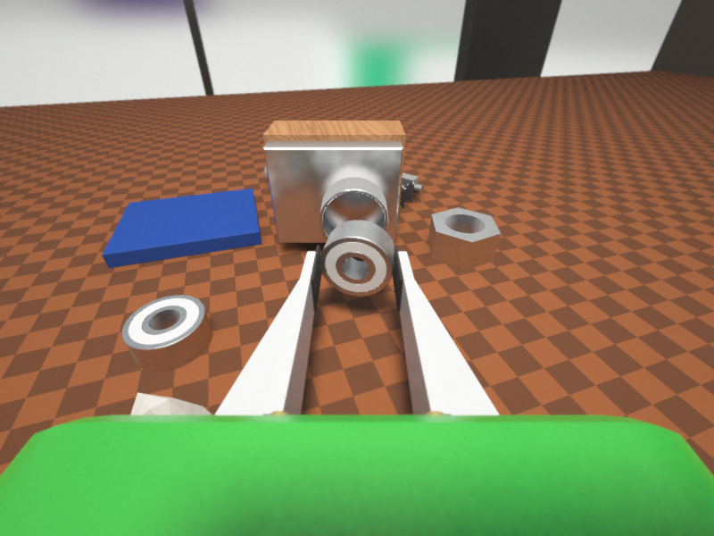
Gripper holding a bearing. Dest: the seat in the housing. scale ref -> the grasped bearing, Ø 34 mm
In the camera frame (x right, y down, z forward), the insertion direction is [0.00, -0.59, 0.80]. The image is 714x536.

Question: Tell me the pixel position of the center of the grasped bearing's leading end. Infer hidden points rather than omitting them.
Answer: [360, 250]
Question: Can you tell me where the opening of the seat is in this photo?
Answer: [353, 222]
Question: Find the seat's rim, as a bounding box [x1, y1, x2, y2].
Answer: [322, 193, 385, 248]
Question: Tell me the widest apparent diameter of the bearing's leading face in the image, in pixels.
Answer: 69 px
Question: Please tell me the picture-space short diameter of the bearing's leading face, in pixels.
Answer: 56 px
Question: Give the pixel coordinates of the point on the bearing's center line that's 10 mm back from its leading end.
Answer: [357, 262]
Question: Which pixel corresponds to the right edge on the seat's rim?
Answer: [385, 222]
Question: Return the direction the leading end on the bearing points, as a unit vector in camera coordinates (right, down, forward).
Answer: [0.17, -0.59, 0.79]
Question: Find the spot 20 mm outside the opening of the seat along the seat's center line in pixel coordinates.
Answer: [353, 241]
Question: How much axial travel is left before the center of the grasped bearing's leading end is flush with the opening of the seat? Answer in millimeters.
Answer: 25.3 mm
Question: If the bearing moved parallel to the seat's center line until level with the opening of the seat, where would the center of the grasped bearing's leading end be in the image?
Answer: [360, 225]
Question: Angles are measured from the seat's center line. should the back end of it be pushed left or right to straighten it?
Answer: right
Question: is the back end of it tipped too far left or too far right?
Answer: left
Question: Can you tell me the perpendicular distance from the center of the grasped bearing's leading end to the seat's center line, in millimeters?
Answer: 4.0 mm
